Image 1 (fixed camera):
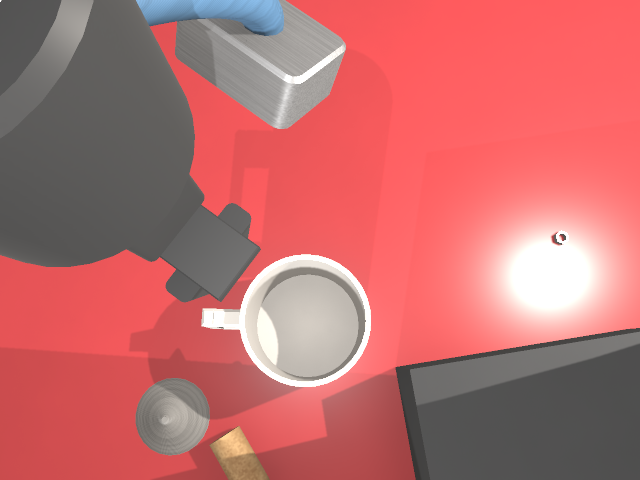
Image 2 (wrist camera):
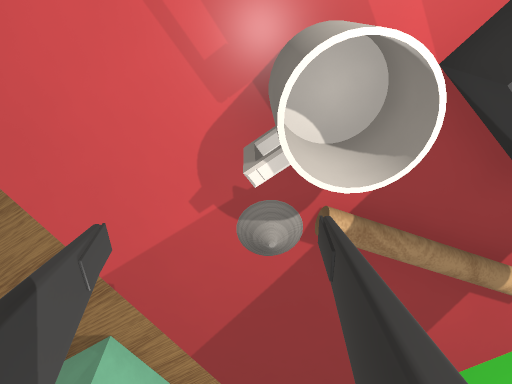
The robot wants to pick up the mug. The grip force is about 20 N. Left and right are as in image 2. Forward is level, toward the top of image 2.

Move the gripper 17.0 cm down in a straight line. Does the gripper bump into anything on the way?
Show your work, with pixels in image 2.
Path of the gripper's tip: (214, 233) to (232, 99)
Height above the table: 16.5 cm to -0.5 cm
After 8.9 cm, a finger hits the mug at (287, 142).
Answer: Yes.
